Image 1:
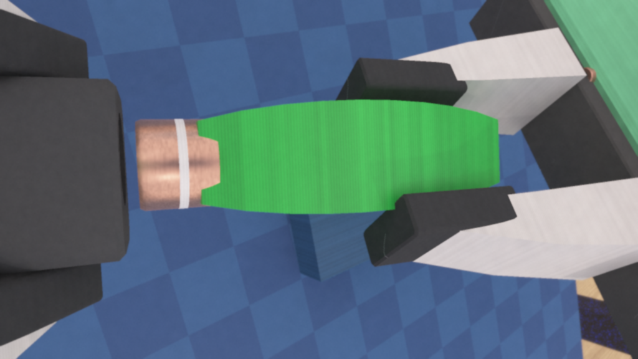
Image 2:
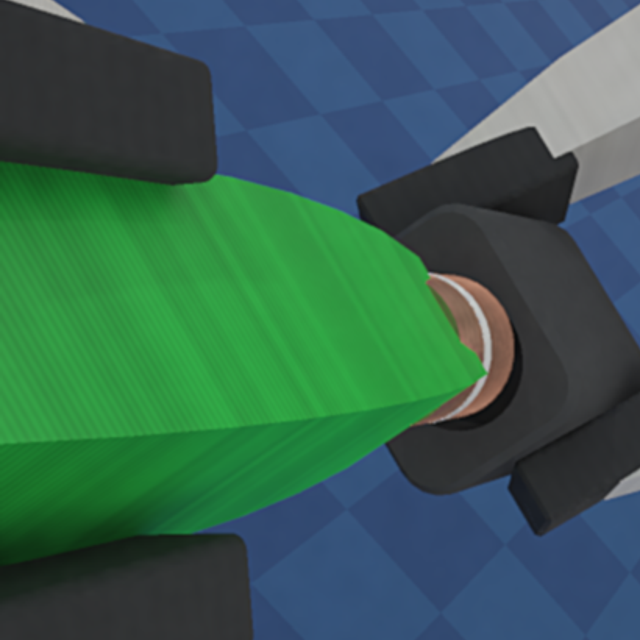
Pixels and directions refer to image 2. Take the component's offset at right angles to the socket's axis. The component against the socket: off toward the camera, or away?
toward the camera
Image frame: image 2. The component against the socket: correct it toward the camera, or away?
away
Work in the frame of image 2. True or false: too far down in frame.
False
